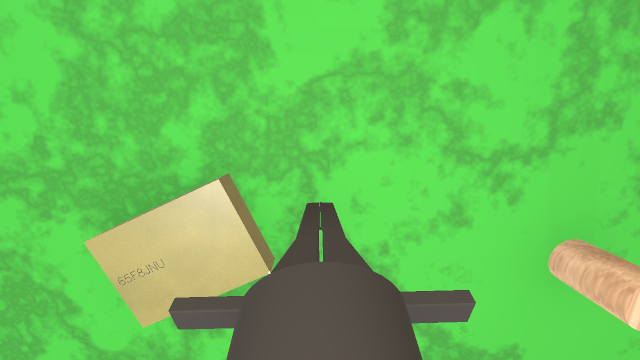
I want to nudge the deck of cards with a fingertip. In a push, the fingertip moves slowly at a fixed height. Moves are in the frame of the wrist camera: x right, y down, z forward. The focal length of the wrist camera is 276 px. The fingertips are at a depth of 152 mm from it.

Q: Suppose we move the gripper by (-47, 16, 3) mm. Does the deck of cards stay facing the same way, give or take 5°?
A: Yes
